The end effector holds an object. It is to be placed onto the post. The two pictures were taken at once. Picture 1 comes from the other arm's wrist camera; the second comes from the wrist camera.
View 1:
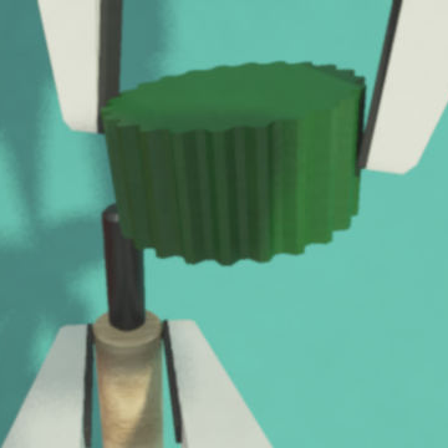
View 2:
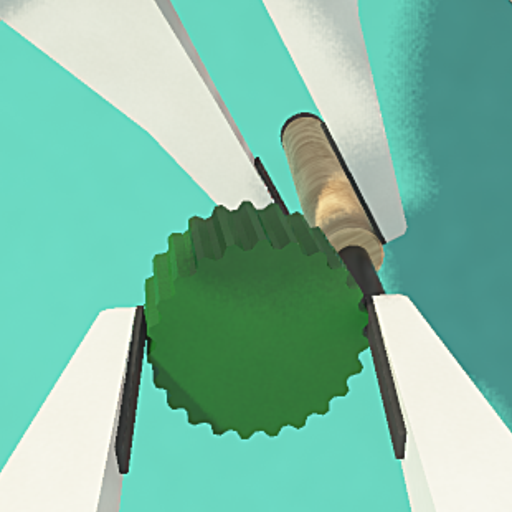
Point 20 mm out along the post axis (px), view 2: [400, 386]
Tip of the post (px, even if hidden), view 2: [375, 321]
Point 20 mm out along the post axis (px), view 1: [116, 94]
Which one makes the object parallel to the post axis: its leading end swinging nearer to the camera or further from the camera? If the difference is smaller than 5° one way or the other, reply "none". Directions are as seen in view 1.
none
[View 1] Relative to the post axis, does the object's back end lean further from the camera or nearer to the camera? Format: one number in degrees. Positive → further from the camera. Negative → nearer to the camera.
-1
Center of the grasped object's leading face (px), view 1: [234, 208]
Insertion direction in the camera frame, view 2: [-0.08, -0.44, 0.89]
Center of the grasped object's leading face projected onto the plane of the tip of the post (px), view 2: [243, 273]
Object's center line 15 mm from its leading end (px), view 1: [229, 102]
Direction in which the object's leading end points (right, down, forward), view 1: [0.14, 0.84, 0.52]
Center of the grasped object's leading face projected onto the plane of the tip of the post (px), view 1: [231, 256]
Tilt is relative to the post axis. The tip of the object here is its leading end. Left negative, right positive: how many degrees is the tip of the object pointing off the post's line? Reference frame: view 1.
6°
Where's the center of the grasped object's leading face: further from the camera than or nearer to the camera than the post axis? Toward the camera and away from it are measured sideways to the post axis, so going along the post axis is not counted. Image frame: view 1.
Nearer
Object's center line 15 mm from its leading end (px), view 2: [259, 340]
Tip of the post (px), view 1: [121, 208]
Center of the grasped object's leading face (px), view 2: [245, 295]
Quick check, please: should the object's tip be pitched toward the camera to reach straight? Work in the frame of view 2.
Yes
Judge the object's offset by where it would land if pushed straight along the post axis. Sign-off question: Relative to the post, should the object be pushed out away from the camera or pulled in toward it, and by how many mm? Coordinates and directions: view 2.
Out away from the camera, 17 mm
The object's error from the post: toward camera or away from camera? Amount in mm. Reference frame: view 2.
Toward camera, 17 mm.
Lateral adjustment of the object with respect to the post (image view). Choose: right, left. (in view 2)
Right
